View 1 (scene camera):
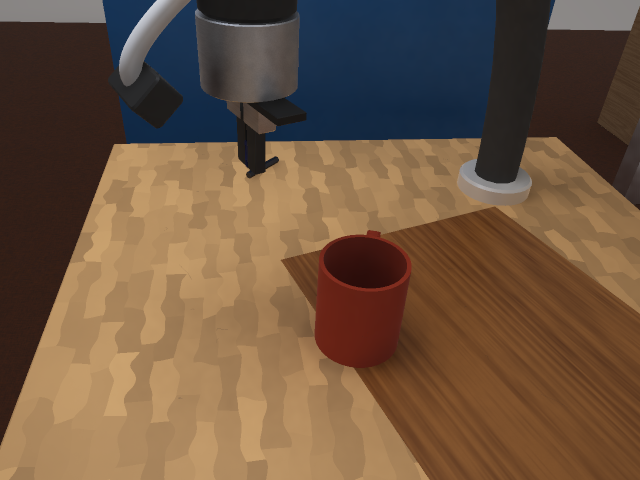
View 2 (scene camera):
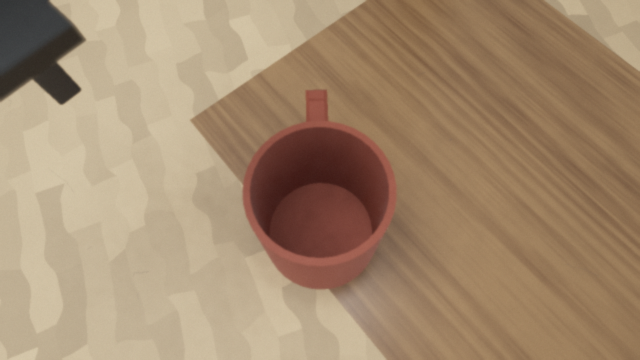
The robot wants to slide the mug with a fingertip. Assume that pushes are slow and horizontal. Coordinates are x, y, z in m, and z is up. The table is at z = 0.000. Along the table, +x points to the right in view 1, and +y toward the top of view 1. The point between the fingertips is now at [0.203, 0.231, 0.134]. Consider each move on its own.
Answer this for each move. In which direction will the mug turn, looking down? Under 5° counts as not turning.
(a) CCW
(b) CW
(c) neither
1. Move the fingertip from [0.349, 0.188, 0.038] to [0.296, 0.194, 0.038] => a
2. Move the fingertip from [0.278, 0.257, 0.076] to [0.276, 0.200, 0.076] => a
